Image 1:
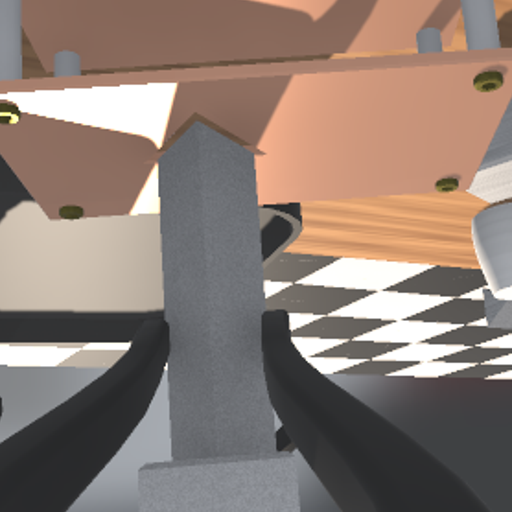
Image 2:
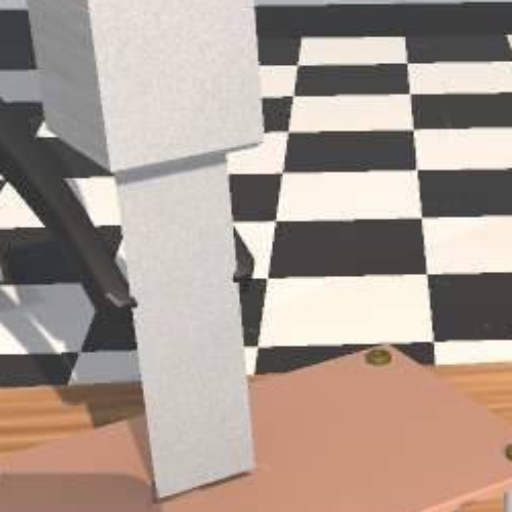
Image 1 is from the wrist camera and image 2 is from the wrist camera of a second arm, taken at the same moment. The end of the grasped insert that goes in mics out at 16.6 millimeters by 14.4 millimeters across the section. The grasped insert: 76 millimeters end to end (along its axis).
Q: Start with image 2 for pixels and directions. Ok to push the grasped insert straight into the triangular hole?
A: Yes. It's lined up and straight, so guide it straight in.
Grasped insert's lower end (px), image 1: (203,145)
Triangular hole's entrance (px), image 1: (203,144)
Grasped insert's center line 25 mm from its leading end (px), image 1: (212,289)
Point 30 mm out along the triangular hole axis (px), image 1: (213,319)
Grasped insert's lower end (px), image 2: (193,470)
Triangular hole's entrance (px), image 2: (193,471)
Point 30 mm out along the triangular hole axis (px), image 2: (173,294)
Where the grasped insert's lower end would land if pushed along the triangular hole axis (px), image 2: (193,471)
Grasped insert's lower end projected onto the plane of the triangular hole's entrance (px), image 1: (203,144)
